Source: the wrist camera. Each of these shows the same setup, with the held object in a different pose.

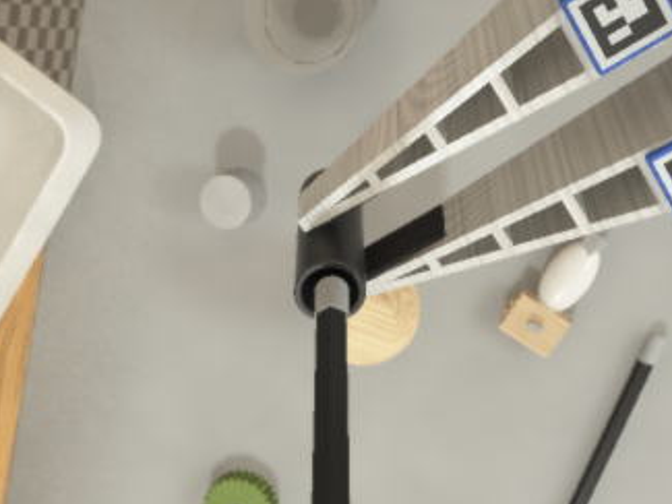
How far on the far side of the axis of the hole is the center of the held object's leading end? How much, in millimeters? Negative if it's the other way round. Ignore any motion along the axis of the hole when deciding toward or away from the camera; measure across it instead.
-2
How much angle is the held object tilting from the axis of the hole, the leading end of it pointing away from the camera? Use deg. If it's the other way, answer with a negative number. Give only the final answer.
0.0
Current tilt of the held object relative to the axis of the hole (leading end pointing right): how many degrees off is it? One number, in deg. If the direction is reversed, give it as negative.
0.0
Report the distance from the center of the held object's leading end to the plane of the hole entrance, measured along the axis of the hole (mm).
1 mm

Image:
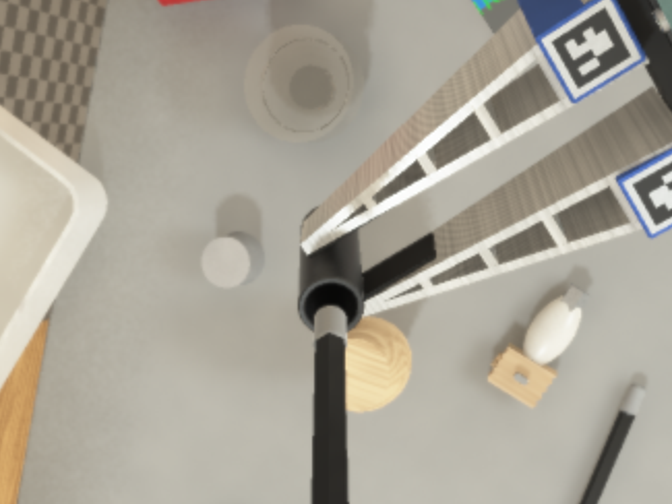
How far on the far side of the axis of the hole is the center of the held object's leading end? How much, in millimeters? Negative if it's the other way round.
-6
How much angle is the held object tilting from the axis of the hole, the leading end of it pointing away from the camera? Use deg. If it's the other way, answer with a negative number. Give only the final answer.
-0.8
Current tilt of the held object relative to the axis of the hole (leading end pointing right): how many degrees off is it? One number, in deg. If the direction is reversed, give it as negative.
0.6
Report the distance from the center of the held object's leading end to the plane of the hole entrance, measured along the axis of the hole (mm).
17 mm

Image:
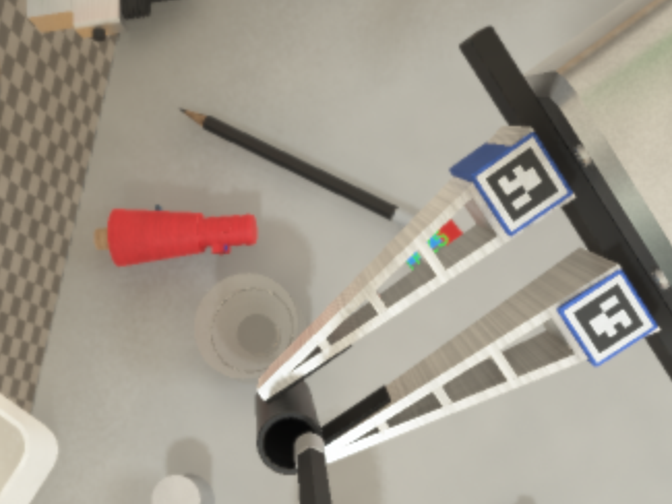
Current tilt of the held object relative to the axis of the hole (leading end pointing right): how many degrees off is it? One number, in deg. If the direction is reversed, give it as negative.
1.6
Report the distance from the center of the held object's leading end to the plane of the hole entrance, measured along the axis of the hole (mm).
3 mm

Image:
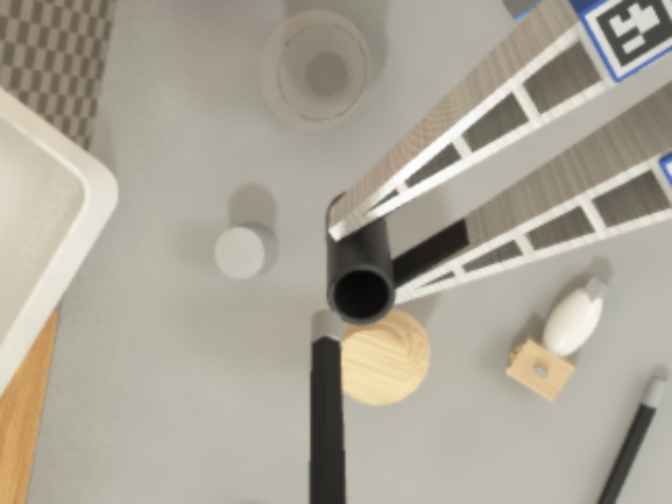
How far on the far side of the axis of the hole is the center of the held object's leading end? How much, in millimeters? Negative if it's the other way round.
0
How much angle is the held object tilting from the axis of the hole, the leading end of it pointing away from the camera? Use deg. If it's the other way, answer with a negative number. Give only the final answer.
0.0
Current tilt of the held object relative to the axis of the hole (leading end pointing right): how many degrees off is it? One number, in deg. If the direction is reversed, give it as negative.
0.0
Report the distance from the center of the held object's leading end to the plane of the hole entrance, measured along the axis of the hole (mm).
12 mm

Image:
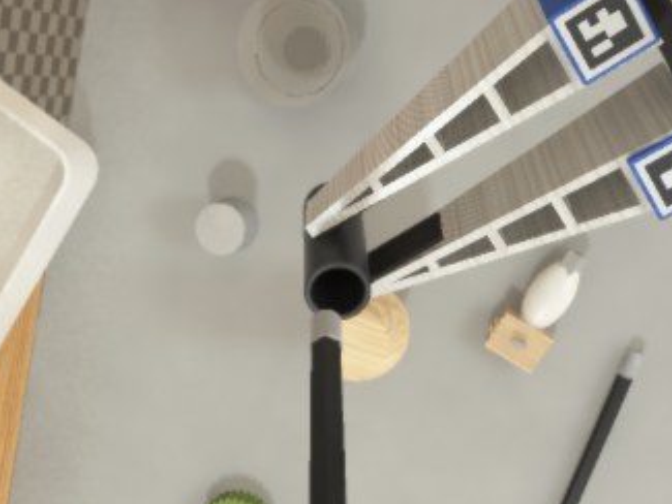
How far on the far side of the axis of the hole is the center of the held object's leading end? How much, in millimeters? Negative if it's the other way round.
-2
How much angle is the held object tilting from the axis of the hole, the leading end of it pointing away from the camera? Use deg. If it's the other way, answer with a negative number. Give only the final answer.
2.7
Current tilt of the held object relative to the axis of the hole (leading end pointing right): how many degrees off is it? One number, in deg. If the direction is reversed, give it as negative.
0.8
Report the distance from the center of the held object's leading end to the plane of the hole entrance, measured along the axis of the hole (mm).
16 mm

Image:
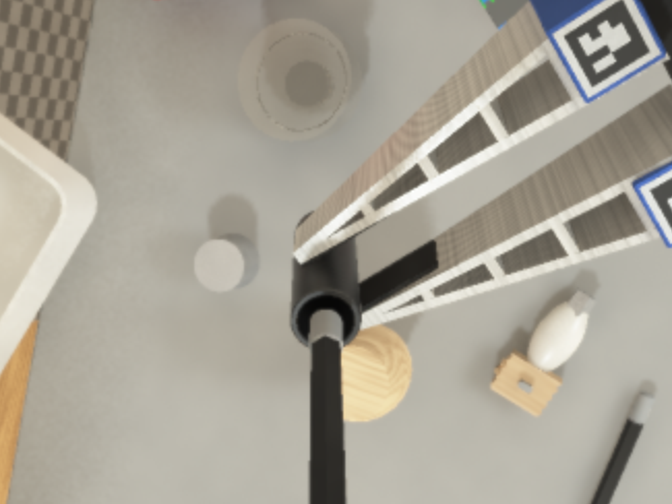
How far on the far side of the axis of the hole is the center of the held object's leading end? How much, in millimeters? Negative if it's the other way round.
0
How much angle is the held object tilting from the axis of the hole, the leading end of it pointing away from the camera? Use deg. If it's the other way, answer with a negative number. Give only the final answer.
0.0
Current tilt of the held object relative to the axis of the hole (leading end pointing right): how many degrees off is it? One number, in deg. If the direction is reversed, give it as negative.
0.0
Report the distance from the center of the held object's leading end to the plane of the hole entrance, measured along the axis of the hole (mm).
0 mm

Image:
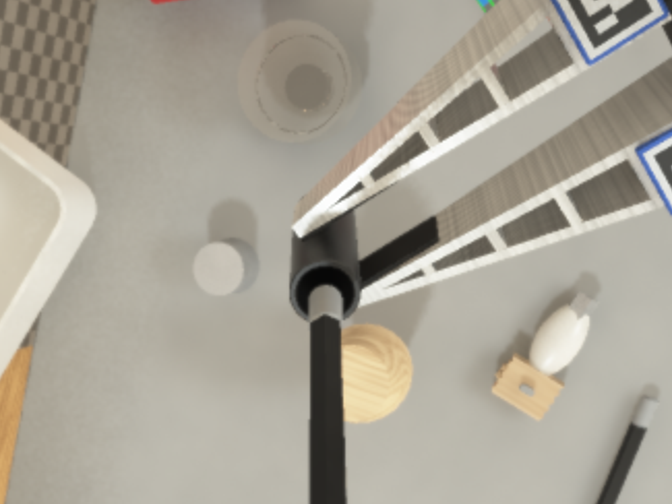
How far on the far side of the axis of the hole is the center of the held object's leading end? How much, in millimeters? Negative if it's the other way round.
1
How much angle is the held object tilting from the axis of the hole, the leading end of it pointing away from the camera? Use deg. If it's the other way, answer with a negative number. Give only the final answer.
-5.6
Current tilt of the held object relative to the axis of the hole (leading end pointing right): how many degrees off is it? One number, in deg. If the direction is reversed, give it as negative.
0.0
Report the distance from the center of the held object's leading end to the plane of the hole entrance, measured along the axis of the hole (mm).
0 mm

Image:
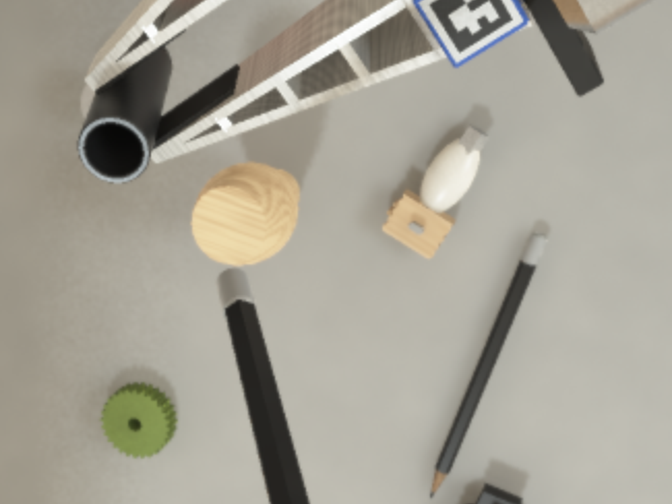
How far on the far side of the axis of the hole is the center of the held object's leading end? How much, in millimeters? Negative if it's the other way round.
15
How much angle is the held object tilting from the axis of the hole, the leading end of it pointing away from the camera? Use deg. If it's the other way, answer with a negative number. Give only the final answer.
3.3
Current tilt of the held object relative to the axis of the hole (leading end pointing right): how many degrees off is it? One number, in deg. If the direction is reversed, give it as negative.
-10.7
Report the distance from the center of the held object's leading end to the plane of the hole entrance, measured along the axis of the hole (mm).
18 mm
